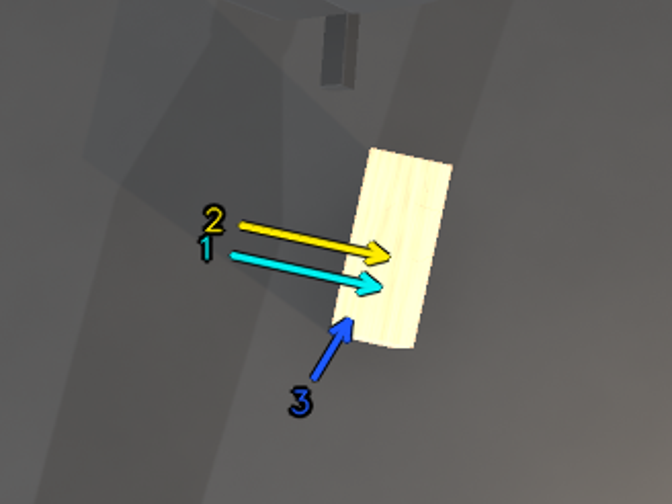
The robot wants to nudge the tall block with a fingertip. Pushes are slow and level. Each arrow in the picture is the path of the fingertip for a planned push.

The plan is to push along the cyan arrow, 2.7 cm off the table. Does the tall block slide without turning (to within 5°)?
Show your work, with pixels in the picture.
The push goes from [233, 255] to [377, 287].
In the picture, it goes mostly right.
The center of mass is at [384, 259]. Projected to the push's height, it's at [380, 265].
The push's line passes below the center of mass.
Pushing right, below the center of mass, turns it counterclockwise.
Answer: No
